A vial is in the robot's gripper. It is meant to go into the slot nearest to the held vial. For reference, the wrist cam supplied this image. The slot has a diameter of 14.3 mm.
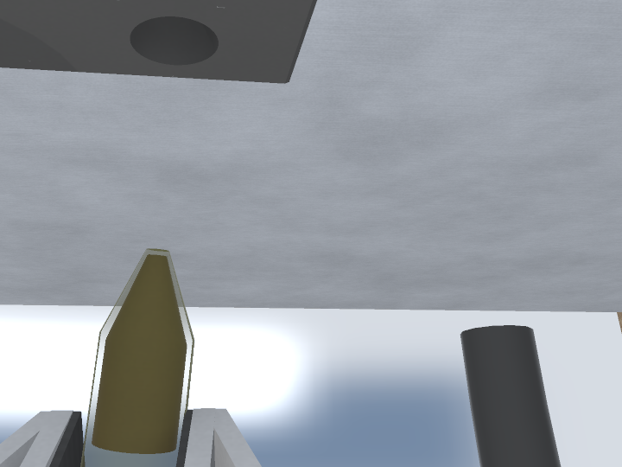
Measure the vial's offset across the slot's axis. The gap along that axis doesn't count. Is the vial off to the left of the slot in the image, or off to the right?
It's off to the left.
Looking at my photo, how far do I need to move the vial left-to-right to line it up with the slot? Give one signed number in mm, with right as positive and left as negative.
+1 mm
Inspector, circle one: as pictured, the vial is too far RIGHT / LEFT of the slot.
Left
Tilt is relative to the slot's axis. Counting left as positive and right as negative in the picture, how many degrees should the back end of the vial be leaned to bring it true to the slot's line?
-4°
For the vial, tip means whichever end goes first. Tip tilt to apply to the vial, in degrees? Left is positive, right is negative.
+4°
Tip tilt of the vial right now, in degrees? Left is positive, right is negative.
-4°
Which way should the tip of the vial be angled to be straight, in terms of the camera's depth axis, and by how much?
Away from the camera, 10°
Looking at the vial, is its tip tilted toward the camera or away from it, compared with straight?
toward
